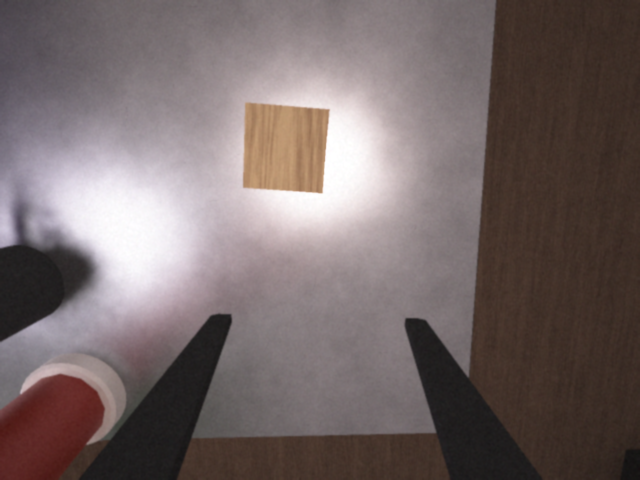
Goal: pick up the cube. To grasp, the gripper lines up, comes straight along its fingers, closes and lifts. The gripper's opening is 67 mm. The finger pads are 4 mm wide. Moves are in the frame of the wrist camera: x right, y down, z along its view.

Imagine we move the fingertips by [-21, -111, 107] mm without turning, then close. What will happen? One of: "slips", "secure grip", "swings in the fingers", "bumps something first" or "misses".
secure grip

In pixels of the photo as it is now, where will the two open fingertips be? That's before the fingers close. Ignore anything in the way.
[241, 124] and [336, 126]

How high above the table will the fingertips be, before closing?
45 mm

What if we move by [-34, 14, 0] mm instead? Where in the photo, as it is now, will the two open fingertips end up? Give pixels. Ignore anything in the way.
[143, 354] and [316, 358]

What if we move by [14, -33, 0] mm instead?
[268, 232] and [441, 236]

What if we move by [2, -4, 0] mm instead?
[236, 305] and [409, 309]

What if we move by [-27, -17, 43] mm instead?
[201, 265] and [331, 268]

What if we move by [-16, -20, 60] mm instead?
[230, 257] and [349, 260]

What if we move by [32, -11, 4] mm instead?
[313, 287] and [481, 291]

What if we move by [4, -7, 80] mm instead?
[271, 276] and [378, 279]

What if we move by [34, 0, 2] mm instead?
[319, 316] and [490, 320]
